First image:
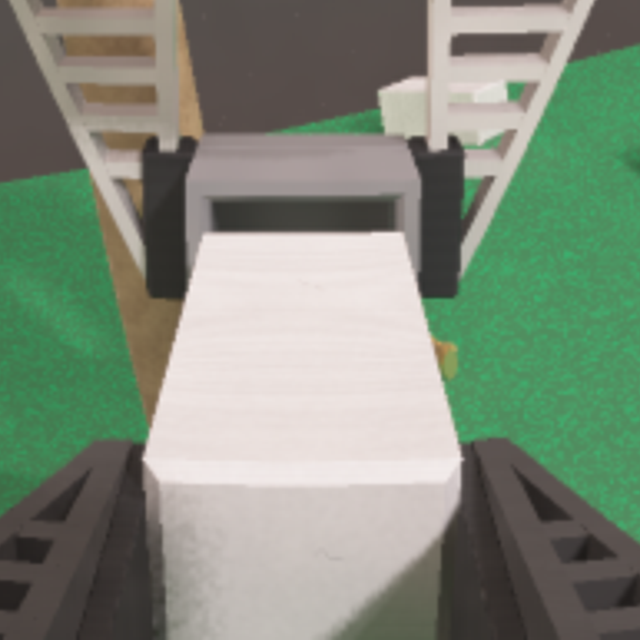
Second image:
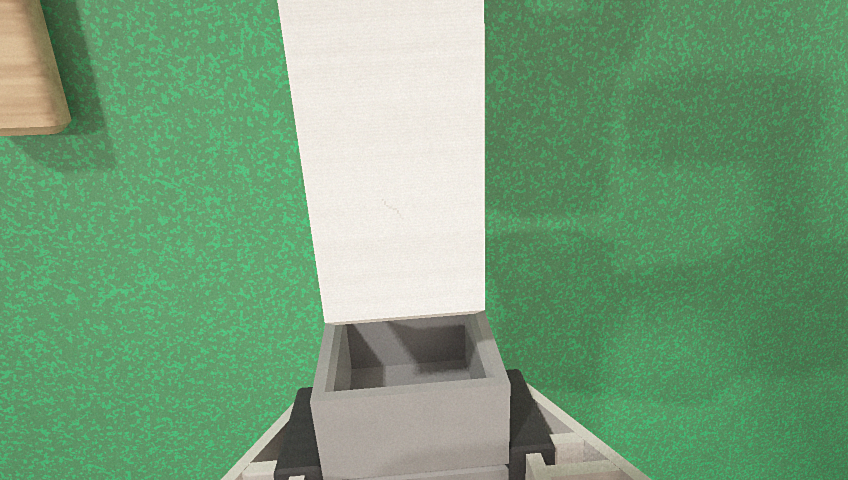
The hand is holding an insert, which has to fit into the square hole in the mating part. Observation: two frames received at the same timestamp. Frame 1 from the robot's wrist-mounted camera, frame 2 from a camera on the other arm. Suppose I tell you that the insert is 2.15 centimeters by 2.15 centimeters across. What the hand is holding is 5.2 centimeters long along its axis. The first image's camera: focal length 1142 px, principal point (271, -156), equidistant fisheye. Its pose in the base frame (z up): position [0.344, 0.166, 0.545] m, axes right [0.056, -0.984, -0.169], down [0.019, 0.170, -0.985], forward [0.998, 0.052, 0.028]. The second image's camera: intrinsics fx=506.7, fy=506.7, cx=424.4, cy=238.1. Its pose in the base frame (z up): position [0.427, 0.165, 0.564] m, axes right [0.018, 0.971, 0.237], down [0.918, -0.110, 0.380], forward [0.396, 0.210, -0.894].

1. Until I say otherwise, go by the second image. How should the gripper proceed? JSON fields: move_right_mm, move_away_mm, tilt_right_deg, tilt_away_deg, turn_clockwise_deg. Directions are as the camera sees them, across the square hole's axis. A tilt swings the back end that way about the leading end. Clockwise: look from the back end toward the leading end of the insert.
{"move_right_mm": 0.0, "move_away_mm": 0.0, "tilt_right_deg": 0, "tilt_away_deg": 0, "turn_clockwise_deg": 0}
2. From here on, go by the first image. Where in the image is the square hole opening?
(302, 289)
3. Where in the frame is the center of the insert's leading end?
(302, 319)
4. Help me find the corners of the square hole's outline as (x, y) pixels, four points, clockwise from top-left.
(209, 203), (396, 202), (393, 369), (212, 370)
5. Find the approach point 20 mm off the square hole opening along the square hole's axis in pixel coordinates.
(302, 359)
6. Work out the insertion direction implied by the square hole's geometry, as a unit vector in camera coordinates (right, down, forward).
[0.03, 0.01, 1.00]
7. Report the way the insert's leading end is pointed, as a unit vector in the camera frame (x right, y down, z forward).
[0.03, 0.01, 1.00]
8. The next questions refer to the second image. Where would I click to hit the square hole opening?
(407, 336)
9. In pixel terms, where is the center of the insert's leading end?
(403, 286)
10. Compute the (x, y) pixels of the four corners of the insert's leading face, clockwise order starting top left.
(345, 264), (456, 255), (474, 313), (335, 325)
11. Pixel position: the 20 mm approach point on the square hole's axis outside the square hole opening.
(398, 220)
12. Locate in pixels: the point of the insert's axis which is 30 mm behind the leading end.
(388, 84)
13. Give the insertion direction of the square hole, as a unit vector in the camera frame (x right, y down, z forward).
[0.05, 0.92, 0.39]
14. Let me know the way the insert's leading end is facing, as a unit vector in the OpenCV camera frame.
[0.05, 0.92, 0.39]
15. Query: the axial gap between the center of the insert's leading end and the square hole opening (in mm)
9.2 mm
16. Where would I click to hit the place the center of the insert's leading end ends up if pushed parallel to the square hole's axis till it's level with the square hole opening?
(407, 336)
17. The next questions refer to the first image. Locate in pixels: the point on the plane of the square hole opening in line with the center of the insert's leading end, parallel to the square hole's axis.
(302, 289)
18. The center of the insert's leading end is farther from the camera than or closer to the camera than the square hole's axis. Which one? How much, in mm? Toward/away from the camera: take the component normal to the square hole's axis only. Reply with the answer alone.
0.0 mm
